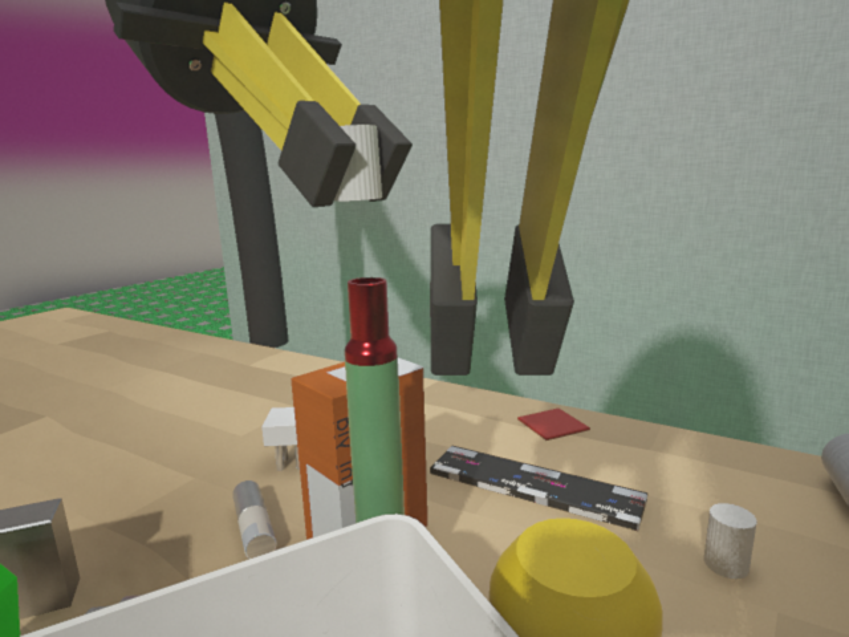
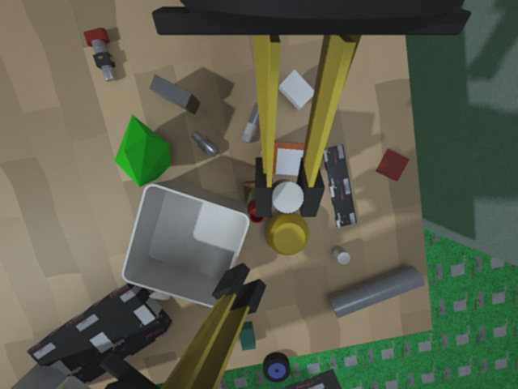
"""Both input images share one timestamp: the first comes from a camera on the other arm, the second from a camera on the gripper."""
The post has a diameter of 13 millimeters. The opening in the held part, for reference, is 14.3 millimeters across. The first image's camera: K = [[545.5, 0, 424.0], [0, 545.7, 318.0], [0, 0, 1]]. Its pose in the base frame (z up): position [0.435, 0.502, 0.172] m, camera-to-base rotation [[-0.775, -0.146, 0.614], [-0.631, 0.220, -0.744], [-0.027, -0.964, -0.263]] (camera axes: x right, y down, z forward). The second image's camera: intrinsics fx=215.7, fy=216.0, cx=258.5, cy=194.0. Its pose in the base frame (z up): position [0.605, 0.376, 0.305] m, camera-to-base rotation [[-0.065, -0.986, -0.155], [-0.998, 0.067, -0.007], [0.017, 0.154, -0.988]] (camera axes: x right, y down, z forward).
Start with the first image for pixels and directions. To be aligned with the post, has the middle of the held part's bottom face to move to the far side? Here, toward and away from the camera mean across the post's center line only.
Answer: no
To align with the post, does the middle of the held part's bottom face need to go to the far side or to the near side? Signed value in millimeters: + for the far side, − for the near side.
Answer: -28.3
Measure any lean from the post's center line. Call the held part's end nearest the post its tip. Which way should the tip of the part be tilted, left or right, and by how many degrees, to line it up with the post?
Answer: Left, 1.7 degrees
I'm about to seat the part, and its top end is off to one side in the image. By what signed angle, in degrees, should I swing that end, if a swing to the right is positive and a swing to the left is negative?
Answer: 1.7°
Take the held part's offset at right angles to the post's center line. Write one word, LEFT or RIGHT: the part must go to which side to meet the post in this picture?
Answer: RIGHT
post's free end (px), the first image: [367, 280]
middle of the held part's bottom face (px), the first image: [357, 199]
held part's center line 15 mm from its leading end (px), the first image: [354, 156]
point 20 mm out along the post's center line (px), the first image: [363, 219]
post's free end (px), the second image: [257, 215]
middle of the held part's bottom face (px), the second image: [282, 192]
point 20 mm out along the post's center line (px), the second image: [257, 222]
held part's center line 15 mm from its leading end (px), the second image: [285, 195]
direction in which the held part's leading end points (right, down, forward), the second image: [0.00, -0.13, 0.99]
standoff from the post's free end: 24.9 mm
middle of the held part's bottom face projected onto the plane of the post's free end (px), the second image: [278, 187]
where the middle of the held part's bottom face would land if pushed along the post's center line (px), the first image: [361, 266]
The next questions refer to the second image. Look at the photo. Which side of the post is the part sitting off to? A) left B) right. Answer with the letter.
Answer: B
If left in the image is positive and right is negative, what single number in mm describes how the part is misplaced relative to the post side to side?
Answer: -17.2 mm
